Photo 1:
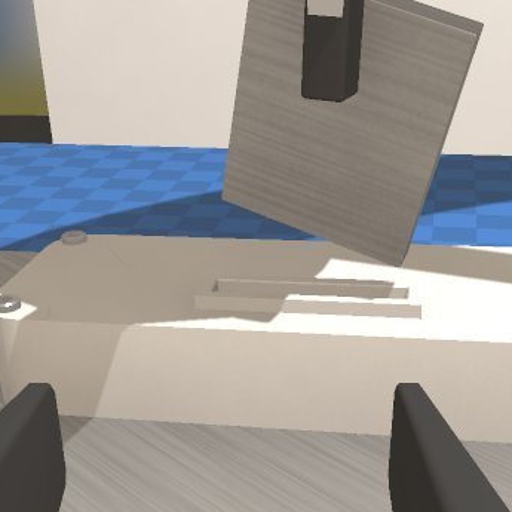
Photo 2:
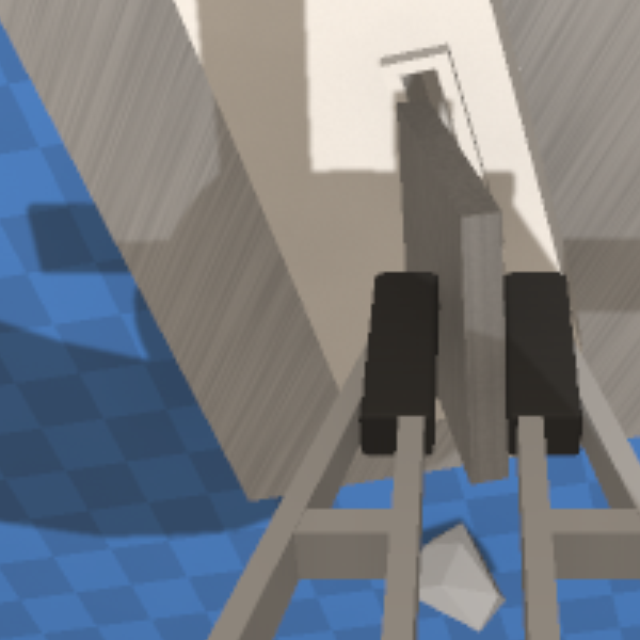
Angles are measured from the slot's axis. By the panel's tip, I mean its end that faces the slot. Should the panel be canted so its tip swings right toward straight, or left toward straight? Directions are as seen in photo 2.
Right
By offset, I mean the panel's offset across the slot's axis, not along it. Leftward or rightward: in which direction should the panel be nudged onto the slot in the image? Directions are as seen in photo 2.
Rightward
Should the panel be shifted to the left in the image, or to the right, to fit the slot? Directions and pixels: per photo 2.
It should be shifted to the right.
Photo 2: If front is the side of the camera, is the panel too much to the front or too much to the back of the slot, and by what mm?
Too much to the back, 1 mm.
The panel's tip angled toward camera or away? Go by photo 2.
away
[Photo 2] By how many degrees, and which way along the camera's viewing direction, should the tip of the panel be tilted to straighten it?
17° toward the camera
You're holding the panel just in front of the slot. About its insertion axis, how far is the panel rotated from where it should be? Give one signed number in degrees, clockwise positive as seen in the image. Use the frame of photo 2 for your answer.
+13°
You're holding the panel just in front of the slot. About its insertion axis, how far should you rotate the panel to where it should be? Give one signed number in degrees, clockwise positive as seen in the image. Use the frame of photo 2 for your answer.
-13°
